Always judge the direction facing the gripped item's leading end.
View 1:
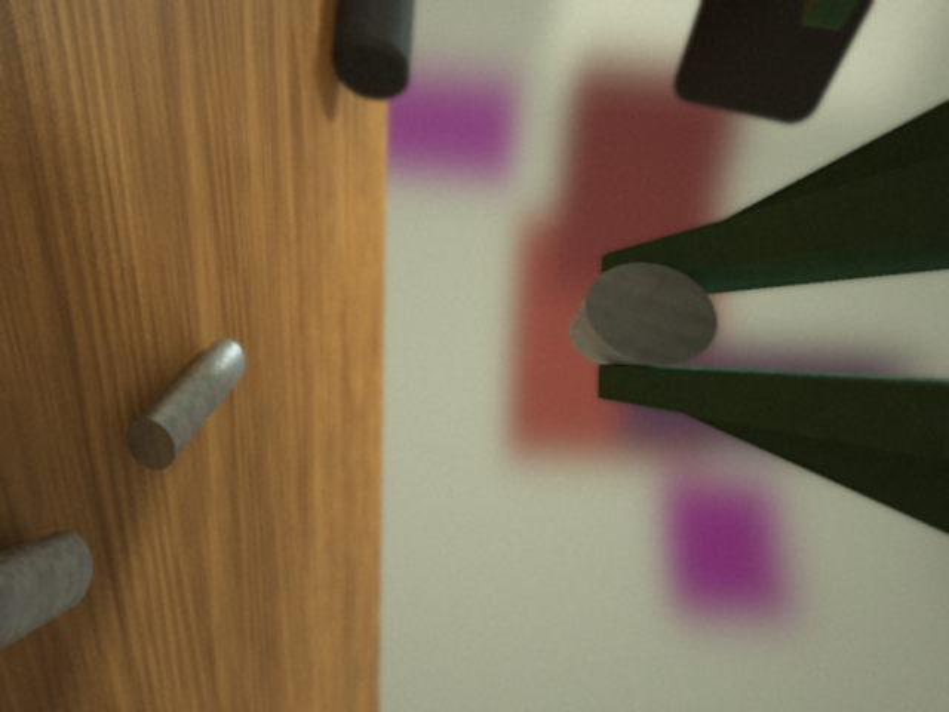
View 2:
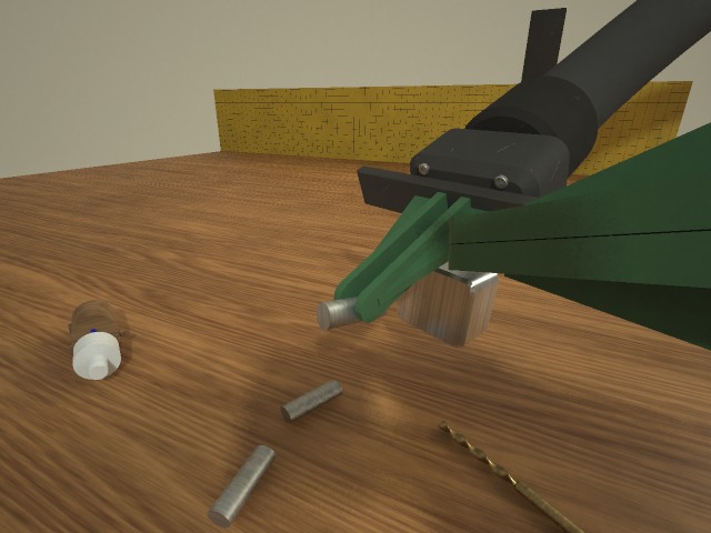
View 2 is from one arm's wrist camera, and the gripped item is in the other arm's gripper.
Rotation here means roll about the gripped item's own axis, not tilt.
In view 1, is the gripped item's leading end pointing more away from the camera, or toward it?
away
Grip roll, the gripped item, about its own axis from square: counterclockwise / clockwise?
counterclockwise
